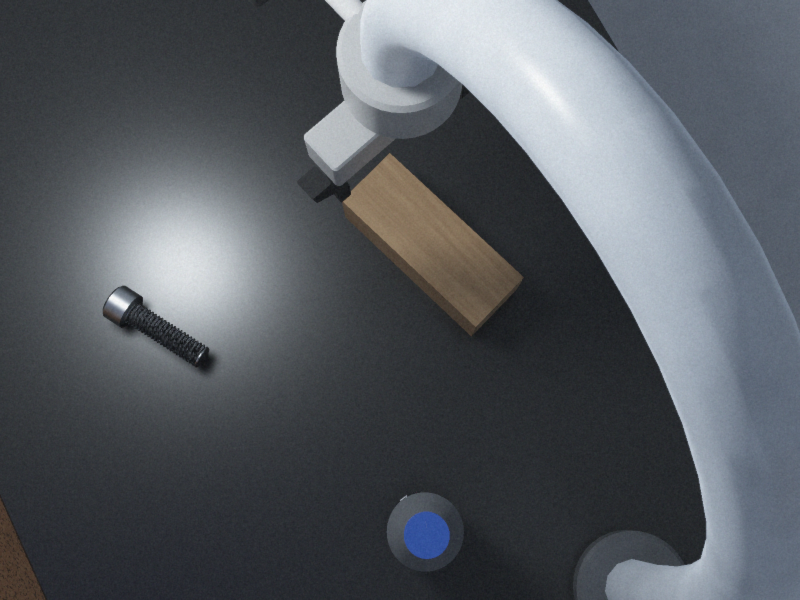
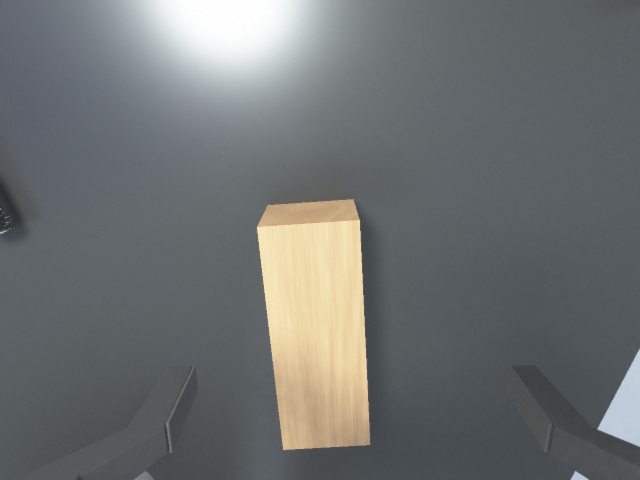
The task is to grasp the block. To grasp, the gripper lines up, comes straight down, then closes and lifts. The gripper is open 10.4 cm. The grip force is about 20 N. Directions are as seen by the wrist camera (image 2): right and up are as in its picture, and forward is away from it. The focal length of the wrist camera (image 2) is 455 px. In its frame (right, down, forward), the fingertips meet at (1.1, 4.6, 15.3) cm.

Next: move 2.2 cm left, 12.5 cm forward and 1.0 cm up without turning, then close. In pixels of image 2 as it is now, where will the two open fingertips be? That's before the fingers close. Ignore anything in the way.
(216, 300) and (387, 299)

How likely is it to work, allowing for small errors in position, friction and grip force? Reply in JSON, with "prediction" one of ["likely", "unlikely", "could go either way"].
{"prediction": "likely"}

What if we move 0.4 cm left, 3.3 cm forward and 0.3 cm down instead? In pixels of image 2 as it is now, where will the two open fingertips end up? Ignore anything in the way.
(208, 361) and (464, 361)

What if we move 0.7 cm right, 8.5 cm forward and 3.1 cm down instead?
(254, 388) and (454, 388)

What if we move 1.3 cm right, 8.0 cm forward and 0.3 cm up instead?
(264, 324) and (467, 324)

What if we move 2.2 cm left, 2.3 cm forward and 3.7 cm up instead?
(155, 265) and (425, 265)

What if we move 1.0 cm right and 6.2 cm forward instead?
(253, 338) and (473, 338)

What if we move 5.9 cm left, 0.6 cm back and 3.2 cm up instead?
(7, 284) and (330, 283)

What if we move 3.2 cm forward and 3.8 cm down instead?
(218, 447) and (474, 446)

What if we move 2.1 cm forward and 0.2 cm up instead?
(211, 356) and (484, 356)
